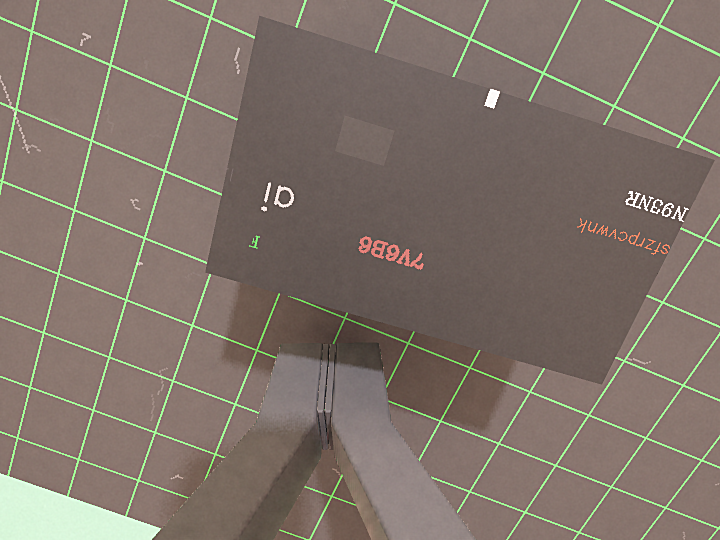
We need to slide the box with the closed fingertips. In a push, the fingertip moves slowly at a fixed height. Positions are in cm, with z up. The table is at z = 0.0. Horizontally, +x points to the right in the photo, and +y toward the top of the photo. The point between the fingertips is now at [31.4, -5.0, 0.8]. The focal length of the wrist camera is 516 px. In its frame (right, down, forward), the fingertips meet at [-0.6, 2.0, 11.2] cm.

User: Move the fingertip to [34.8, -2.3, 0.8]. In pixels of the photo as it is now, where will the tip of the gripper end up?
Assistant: [501, 243]

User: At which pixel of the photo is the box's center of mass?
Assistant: [434, 198]

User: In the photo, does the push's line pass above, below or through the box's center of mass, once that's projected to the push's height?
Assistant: Below it

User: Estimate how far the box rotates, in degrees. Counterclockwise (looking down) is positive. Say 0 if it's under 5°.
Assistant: 26

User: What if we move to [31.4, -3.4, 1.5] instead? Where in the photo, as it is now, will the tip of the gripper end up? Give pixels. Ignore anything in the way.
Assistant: [327, 307]
